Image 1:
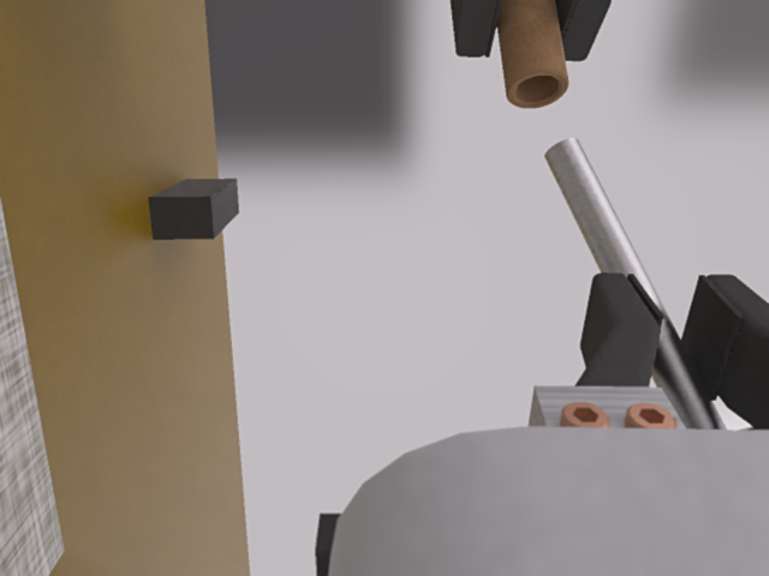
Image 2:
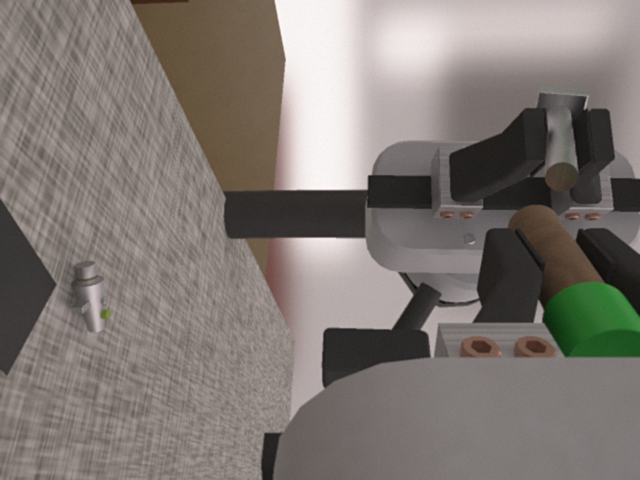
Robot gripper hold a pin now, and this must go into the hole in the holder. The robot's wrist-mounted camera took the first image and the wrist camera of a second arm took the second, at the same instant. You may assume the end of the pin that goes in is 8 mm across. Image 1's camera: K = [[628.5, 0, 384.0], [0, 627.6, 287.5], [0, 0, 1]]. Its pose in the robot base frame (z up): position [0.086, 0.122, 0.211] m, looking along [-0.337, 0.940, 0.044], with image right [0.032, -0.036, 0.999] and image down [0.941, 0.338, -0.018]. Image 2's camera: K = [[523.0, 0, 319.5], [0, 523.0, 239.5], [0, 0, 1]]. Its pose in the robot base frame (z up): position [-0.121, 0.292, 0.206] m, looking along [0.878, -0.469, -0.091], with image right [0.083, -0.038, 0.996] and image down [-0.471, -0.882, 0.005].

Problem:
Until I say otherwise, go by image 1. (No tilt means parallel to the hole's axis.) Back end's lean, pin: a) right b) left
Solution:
a
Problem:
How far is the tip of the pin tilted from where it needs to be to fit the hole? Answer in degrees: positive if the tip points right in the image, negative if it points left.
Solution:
-15°
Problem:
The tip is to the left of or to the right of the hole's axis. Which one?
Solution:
right
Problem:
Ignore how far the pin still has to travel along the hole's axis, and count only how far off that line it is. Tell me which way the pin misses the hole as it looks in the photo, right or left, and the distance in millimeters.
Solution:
Right, 3.0 millimeters
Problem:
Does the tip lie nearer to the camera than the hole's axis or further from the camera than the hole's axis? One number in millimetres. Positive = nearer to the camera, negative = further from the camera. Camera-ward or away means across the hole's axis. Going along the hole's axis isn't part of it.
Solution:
-13.0
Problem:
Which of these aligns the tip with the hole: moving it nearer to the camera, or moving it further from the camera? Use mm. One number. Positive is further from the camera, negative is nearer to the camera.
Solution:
-13.0
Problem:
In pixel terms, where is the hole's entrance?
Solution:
x=537, y=91
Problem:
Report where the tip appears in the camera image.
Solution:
x=561, y=149
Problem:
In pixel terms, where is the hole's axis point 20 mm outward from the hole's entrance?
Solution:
x=550, y=176
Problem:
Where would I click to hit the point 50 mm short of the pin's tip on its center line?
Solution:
x=666, y=359
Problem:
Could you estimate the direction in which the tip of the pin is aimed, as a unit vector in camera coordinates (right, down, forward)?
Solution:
[-0.32, -0.89, 0.33]
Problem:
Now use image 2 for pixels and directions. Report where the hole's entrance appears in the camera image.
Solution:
x=532, y=226
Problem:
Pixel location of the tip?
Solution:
x=561, y=176
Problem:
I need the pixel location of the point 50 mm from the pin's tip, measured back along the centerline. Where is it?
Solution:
x=559, y=127
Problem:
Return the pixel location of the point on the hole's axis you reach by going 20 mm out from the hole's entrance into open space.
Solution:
x=515, y=196
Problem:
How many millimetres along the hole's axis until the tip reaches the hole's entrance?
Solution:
7.1 mm
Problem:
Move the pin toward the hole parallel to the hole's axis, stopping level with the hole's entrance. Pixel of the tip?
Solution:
x=570, y=187
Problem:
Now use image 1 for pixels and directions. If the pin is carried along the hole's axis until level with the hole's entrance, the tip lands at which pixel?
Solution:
x=557, y=122
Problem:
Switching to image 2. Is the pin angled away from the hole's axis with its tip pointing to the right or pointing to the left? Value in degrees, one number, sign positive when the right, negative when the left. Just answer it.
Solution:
-16
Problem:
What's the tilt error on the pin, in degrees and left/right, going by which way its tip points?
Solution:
16° left
